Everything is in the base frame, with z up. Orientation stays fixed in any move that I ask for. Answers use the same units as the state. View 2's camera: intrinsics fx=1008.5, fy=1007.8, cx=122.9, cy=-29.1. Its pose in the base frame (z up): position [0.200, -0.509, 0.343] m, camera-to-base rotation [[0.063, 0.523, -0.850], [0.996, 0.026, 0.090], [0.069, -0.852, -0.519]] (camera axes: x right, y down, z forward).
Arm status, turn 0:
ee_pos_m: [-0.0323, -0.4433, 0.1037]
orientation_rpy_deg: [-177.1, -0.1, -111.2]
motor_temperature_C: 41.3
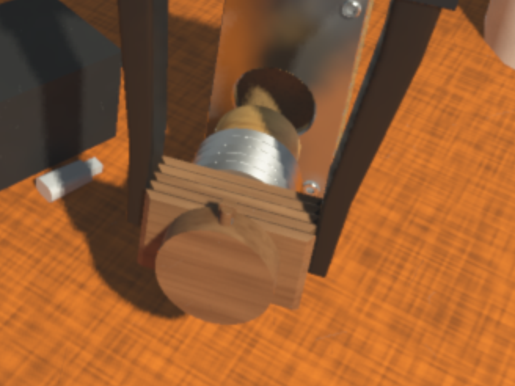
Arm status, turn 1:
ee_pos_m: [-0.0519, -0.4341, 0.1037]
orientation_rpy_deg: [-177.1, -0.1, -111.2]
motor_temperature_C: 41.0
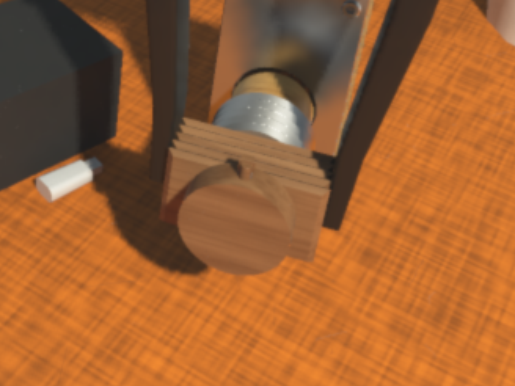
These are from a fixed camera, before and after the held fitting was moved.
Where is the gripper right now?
[-0.0519, -0.4341, 0.1037]

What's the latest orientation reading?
[-177.1, -0.1, -111.2]

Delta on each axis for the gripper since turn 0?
[-0.0196, 0.0092, 0.0000]
